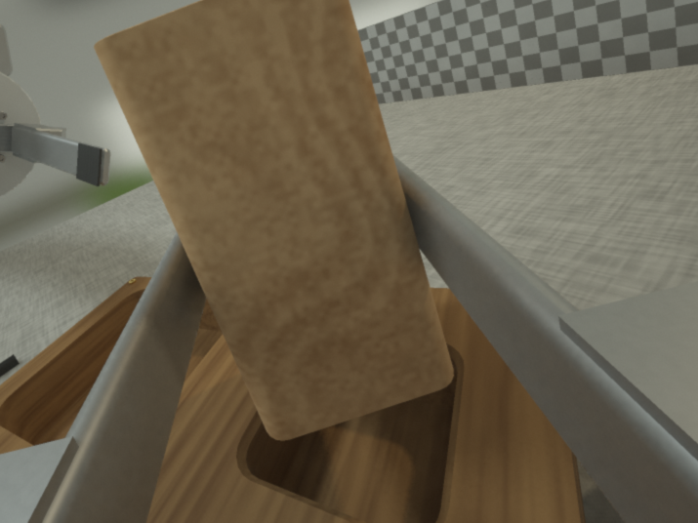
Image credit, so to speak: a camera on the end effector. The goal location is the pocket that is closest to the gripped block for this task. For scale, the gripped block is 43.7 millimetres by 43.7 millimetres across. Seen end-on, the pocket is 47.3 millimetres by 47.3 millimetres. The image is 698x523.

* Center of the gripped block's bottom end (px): (339, 345)
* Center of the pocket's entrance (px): (351, 403)
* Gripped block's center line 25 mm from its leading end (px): (310, 265)
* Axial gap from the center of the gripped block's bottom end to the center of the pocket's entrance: 14 mm
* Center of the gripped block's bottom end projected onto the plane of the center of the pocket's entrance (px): (354, 386)
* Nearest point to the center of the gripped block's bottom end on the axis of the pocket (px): (336, 361)
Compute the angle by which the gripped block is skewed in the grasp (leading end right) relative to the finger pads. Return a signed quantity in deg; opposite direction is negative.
1
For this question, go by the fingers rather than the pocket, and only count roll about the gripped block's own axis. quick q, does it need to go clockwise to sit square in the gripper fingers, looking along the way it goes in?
yes
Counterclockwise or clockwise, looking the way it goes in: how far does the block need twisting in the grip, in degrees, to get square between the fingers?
clockwise, 5 degrees
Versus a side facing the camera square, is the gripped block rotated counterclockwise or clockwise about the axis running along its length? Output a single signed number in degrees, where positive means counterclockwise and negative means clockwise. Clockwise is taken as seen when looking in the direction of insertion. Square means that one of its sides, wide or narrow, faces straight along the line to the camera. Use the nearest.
0
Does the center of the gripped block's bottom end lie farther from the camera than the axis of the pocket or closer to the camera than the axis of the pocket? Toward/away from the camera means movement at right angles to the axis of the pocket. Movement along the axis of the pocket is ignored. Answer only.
Farther
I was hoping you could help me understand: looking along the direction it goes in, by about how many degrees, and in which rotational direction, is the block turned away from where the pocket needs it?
34° counterclockwise
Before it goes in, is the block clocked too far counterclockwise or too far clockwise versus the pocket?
counterclockwise
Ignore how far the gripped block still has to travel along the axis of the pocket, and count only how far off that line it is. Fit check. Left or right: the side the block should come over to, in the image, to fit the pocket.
Left
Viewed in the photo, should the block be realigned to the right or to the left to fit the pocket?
Left
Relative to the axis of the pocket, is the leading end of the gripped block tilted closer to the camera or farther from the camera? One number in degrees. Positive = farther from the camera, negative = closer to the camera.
-1
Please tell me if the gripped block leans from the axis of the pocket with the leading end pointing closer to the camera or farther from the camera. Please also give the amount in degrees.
1 degree closer
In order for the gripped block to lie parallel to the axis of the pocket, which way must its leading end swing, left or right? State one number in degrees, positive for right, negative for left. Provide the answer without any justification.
-1
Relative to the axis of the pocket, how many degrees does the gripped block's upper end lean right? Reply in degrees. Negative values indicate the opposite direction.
-1
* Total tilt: 1 degree
